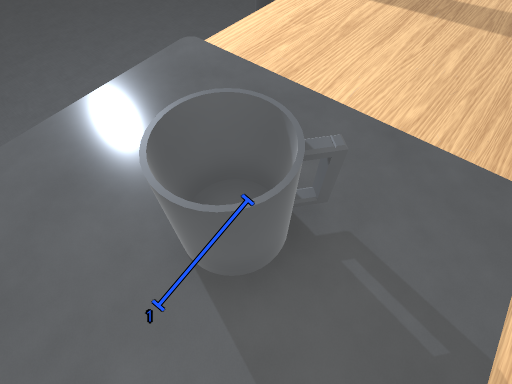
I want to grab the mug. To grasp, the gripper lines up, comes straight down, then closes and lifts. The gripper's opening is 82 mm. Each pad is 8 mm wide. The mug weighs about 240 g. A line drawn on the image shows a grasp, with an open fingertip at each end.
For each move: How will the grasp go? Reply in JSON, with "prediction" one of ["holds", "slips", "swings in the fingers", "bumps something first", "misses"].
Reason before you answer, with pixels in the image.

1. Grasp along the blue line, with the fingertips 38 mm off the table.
Open fingertips: (158, 305) and (247, 199)
Way in: clear.
The fingers overlap it by 54 mm from their tips.
Width at the pads: 9 mm
Once gripped, the pads press on it about 5° from head-on.
Weight: about 240 g
Center of mass: (239, 194), 44 mm horizontally from the middle of where it's gripped
The pads can hold that.
Answer: {"prediction": "holds"}
